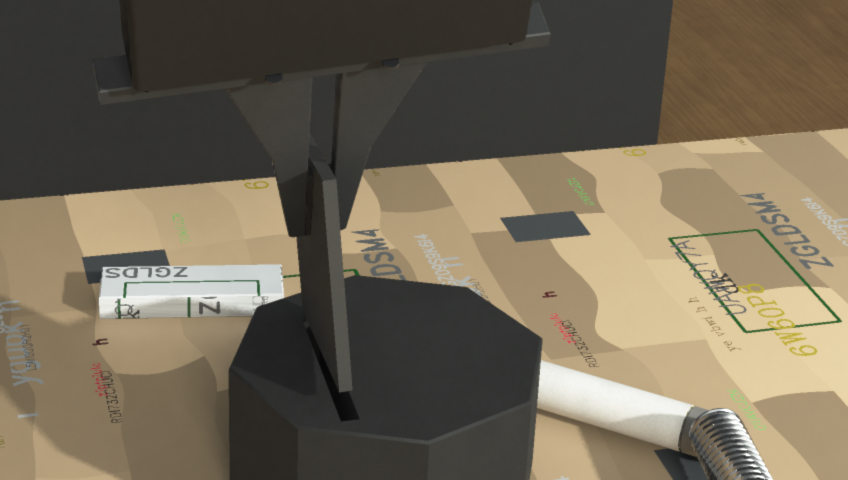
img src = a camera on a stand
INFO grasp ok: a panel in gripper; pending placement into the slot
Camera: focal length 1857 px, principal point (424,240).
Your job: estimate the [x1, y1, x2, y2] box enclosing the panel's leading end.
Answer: [302, 308, 352, 392]
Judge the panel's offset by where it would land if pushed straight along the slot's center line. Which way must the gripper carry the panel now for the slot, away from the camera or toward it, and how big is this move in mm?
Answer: Toward the camera, 5.5 mm.
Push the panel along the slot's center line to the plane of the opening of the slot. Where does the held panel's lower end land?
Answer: (326,358)
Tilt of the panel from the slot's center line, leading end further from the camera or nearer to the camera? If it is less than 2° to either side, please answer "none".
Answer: Nearer
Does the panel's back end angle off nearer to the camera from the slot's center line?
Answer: No
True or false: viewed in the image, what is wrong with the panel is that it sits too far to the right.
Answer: False
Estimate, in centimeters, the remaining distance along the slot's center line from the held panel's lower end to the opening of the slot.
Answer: 0.39 cm
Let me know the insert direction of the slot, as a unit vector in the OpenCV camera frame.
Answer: [-0.04, 0.88, 0.47]
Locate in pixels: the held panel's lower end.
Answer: (326,348)
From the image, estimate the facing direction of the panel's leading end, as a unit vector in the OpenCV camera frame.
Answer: [0.05, 0.91, 0.41]
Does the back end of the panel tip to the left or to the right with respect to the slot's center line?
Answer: Left
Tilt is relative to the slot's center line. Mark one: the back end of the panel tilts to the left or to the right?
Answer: left
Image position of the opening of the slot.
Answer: (329,367)
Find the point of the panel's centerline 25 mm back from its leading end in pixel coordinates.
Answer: (321,281)
